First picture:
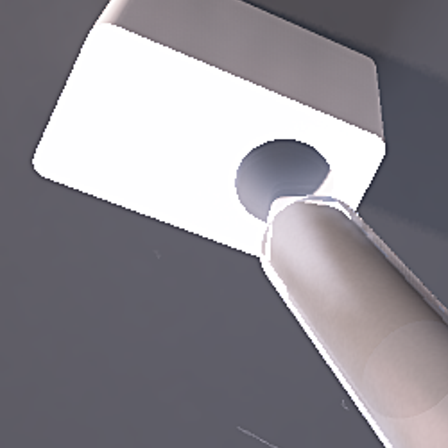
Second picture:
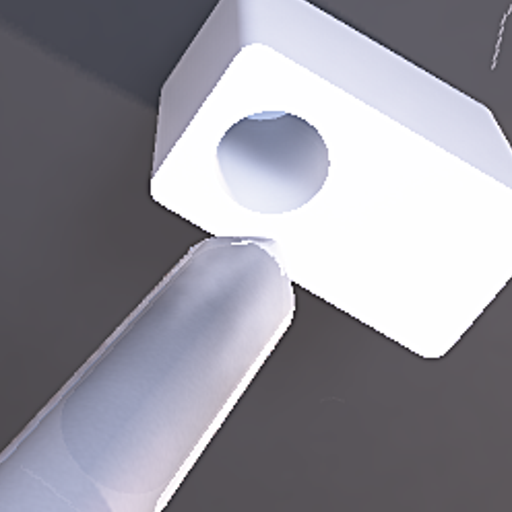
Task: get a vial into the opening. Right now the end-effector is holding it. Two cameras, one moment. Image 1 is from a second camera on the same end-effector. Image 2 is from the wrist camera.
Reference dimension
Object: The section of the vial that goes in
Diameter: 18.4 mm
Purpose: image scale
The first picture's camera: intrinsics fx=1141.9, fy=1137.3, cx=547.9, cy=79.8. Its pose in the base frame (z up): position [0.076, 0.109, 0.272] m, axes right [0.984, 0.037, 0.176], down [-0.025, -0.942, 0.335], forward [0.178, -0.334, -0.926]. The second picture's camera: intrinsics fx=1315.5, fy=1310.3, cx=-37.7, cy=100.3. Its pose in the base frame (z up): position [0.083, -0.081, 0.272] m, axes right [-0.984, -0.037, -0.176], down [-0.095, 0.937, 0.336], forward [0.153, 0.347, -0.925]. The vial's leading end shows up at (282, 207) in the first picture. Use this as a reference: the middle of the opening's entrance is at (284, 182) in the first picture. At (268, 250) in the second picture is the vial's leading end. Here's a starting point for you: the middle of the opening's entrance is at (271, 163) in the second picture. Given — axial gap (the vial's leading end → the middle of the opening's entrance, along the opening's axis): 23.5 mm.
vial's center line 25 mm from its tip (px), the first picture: (329, 265)
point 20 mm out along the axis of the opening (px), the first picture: (280, 226)
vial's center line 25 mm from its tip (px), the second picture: (215, 316)
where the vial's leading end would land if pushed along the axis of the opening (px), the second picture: (263, 191)
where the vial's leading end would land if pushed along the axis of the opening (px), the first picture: (287, 157)

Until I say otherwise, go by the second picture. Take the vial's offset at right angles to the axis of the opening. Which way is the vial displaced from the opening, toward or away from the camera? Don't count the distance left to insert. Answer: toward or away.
away

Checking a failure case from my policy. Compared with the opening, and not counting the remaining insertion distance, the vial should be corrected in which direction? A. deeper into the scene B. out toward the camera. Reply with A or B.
B

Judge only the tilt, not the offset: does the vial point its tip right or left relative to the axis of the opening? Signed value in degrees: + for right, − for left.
+20

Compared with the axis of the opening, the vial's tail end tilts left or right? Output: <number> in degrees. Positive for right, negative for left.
-20

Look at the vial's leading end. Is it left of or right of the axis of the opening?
left

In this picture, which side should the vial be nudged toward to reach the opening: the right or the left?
It should be nudged toward the right.
